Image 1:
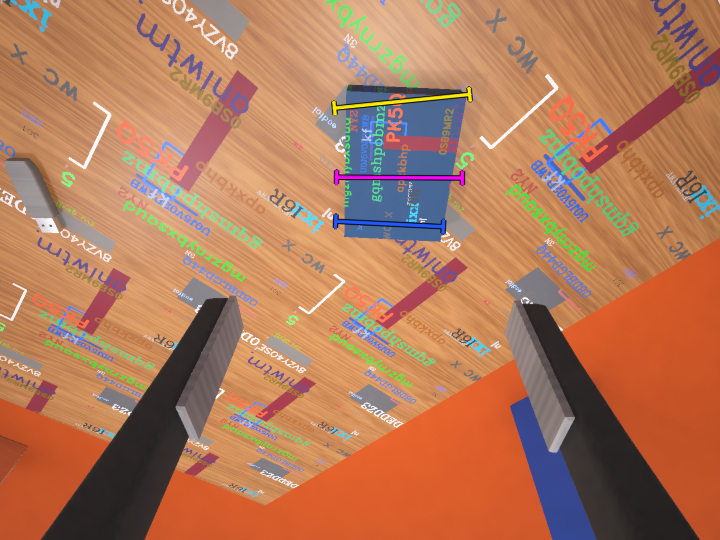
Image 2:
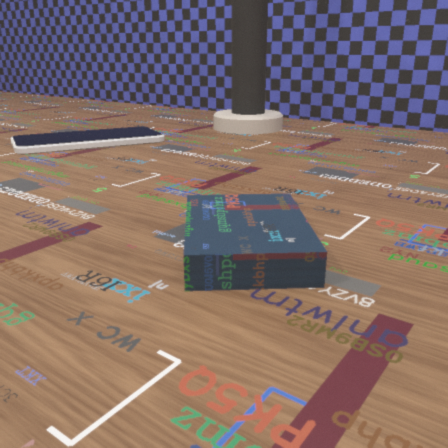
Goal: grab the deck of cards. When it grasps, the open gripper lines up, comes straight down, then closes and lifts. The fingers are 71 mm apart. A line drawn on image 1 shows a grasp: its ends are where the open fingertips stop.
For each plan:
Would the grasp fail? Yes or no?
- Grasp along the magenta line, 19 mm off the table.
Yes
